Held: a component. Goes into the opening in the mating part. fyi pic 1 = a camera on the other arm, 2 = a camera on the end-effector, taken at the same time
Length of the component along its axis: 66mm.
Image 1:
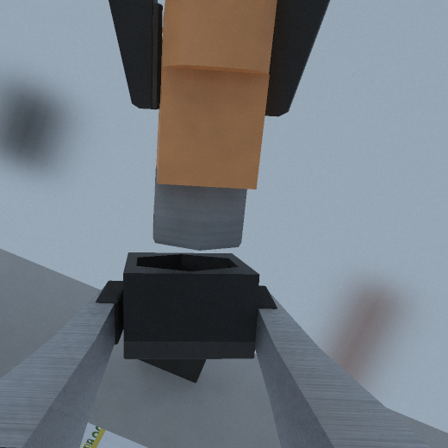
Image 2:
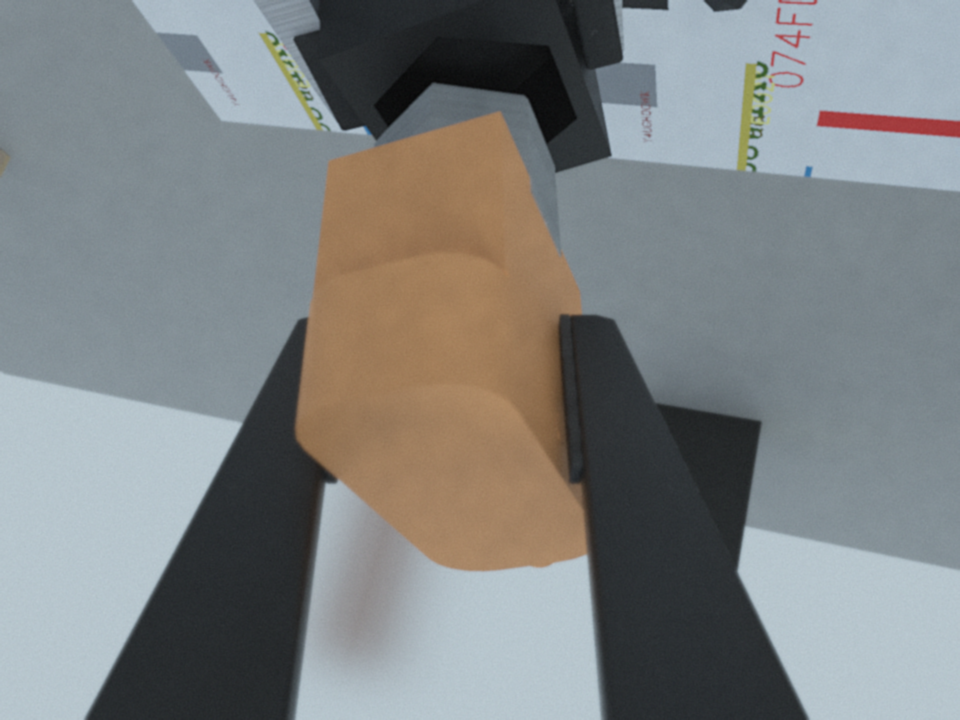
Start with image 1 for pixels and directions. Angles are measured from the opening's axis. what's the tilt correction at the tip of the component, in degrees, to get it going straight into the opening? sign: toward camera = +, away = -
+5°
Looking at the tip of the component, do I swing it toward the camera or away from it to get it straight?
Toward
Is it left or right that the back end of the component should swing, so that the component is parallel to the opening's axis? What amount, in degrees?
Left, 3 degrees
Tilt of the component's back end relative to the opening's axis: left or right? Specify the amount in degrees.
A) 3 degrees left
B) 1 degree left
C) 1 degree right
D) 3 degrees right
D
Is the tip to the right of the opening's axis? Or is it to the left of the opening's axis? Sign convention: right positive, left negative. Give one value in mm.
2.9
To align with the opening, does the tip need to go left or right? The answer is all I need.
Left
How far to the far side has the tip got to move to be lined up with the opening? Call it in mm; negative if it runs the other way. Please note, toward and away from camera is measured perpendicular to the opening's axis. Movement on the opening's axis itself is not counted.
-0.6
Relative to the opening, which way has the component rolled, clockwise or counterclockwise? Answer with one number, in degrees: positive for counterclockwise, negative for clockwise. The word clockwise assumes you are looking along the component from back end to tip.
-1
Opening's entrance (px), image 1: (185,261)
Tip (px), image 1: (194,240)
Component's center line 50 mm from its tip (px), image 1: (207,70)
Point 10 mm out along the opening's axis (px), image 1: (186,231)
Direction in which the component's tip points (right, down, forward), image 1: [-0.06, 0.94, 0.33]
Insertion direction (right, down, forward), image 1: [-0.02, 0.97, 0.23]
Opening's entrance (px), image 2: (477,112)
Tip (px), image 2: (465,148)
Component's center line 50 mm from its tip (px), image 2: (466,394)
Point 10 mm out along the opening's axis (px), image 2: (482,155)
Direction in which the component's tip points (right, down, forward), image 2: [-0.01, -0.84, 0.55]
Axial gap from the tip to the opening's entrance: 7.1 mm
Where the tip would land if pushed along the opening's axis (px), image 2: (462,118)
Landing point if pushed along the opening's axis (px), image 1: (194,261)
